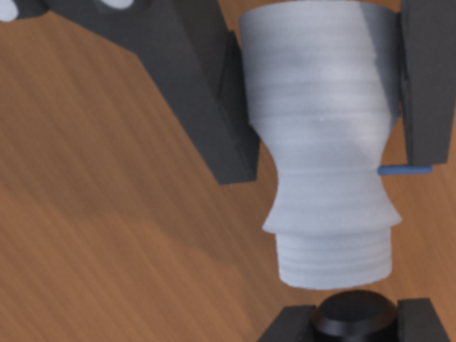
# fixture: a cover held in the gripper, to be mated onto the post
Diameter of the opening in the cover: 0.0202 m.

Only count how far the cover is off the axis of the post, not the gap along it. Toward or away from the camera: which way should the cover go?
Toward the camera

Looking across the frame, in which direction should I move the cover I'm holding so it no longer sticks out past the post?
To the right.

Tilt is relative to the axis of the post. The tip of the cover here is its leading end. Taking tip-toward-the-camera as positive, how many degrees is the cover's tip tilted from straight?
8.6 degrees

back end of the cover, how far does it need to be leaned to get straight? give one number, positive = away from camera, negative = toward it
-8.6°

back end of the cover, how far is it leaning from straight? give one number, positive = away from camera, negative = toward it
+8.6°

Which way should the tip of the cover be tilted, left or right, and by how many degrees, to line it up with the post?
Right, 2.4 degrees
